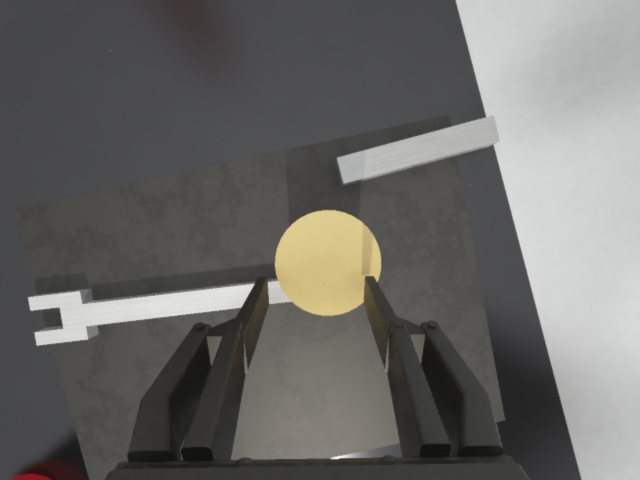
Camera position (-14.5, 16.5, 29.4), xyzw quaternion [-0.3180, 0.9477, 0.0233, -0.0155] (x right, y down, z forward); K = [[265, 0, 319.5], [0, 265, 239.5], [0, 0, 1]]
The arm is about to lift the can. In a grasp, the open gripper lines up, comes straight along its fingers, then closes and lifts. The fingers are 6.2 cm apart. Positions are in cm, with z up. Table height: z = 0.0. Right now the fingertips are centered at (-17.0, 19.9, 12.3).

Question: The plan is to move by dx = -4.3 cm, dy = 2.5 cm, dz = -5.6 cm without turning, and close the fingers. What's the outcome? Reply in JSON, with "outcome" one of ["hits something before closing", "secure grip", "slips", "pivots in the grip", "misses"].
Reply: {"outcome": "misses"}

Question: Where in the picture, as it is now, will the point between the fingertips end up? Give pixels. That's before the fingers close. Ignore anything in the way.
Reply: (338, 326)
